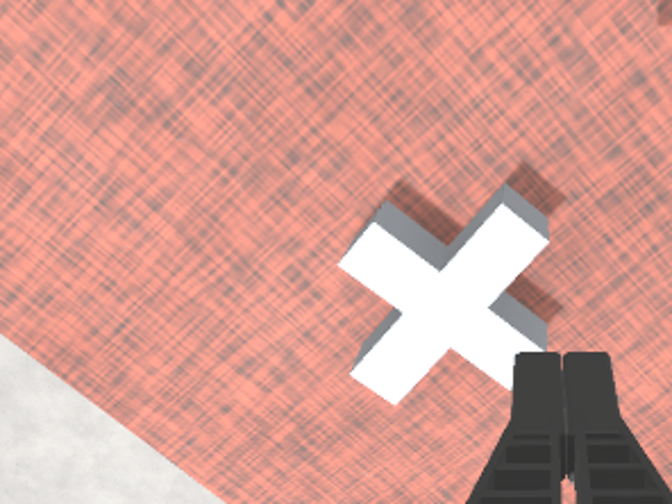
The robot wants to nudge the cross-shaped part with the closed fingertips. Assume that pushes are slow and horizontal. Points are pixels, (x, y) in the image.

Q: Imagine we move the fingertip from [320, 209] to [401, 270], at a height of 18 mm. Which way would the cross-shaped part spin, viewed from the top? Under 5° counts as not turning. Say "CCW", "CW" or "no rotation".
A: no rotation
